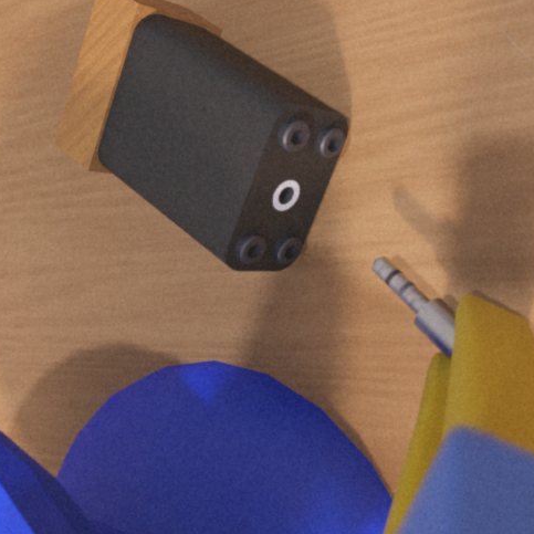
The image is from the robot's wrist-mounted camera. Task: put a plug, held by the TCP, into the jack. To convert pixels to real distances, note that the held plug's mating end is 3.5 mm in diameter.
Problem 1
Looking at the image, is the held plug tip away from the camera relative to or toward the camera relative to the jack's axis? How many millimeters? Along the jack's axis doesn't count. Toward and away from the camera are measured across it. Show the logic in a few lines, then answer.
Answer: Tip at (378, 262), jack at (286, 195)
Gap along the axis ≈ 25.0 mm
Pushed straight in, it lands at (287, 197)
Its miss has a component of 2.6 px away from the camera
Scale that way ≈ 3.5 px/mm
Offset = 2.6 / 3.5 = 0.7 mm
Final answer: Away, 0.7 mm
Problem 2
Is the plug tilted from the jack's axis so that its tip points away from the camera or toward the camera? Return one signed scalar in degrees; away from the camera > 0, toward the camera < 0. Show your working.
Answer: Tip at (378, 262)
20 mm back along its center line: (451, 335)
If it were straight, that would be at (459, 320)
The difference has a component of 3.1 px away from the camera
At about 2.61 px/mm, that's 3.1 / 2.61 = 1.2 mm
Its tail end leans asin(1.2 / 20) = 3° that way, so its tip points toward the camera
Final answer: -3
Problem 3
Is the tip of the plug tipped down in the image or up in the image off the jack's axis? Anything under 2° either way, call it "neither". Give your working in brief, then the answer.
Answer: Tip at (378, 262)
20 mm back along its center line: (451, 335)
If it were straight, that would be at (459, 320)
The difference has a component of 16.6 px down in the image
At about 5.88 px/mm, that's 16.6 / 5.88 = 2.8 mm
Its tail end leans asin(2.8 / 20) = 8° that way, so its tip points up in the image
Final answer: Up
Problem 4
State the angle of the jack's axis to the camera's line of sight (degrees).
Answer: 50°
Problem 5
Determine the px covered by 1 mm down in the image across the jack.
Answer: 5.3
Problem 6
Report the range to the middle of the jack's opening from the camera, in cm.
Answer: 17.0 cm
